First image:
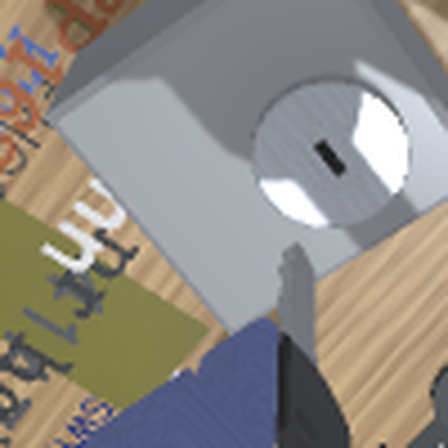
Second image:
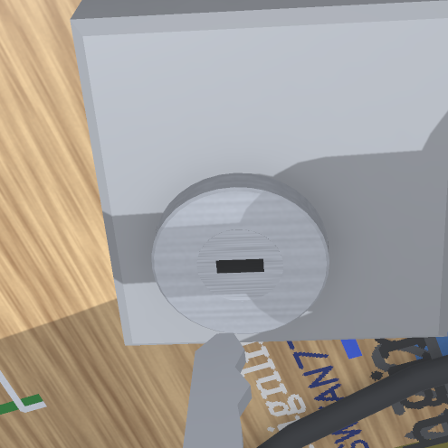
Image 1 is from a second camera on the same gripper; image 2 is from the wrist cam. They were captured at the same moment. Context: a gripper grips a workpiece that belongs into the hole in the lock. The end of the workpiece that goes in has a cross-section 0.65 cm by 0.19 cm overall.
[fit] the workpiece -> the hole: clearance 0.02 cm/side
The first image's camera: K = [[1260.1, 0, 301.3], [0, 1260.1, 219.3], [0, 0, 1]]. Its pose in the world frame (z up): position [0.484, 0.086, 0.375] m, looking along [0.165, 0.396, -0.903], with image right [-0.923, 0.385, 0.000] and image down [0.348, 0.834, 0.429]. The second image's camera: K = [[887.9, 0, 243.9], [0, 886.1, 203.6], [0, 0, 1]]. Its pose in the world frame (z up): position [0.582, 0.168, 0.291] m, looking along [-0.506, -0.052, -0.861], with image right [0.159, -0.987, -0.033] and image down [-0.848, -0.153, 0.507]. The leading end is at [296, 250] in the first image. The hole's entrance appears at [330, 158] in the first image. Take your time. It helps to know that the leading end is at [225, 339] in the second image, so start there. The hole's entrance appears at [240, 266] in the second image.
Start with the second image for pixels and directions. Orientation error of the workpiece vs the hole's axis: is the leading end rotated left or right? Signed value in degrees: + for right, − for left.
0
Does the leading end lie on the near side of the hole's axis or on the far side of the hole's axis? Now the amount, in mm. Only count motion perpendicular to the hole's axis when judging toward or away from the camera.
near side, 7 mm
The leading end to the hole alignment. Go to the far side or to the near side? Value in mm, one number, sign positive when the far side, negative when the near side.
+7
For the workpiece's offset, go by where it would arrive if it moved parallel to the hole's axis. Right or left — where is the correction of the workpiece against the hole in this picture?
Right
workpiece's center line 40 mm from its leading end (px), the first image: [295, 405]
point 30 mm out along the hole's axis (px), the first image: [334, 240]
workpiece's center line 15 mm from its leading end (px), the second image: [218, 434]
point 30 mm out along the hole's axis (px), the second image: [230, 414]
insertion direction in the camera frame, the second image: [0.03, -0.51, 0.86]
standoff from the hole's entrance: 25 mm
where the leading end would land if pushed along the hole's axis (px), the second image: [235, 225]
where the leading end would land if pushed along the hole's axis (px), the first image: [297, 181]
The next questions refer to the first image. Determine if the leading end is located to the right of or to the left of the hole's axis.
left
